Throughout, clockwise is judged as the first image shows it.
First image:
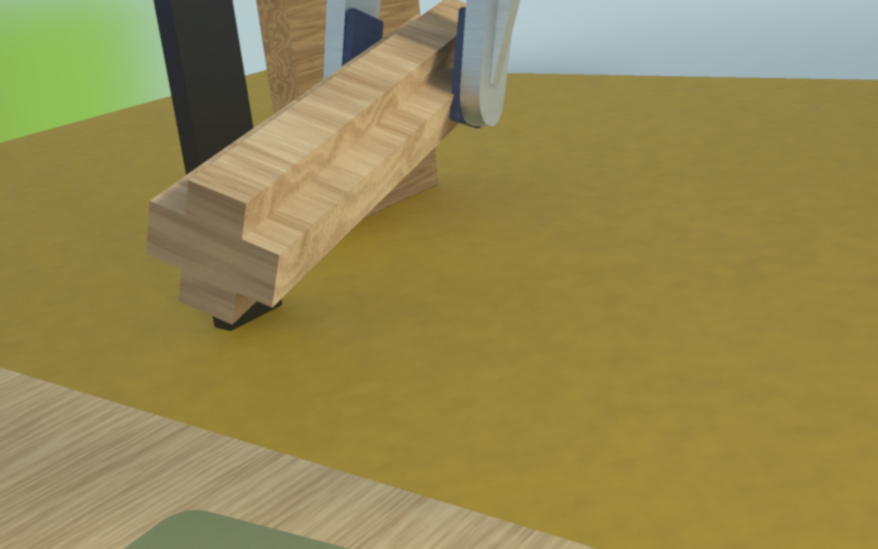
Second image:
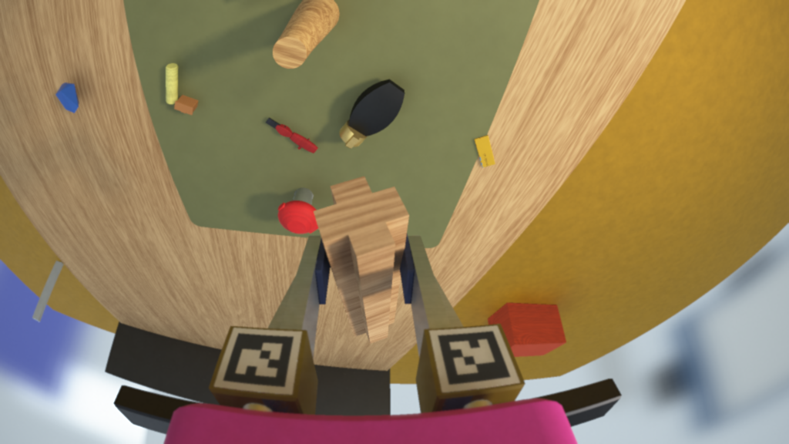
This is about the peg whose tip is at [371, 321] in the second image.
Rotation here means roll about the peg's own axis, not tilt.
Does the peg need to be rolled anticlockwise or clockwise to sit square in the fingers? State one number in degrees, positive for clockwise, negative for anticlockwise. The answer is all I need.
-19
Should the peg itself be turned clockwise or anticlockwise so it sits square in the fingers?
anticlockwise
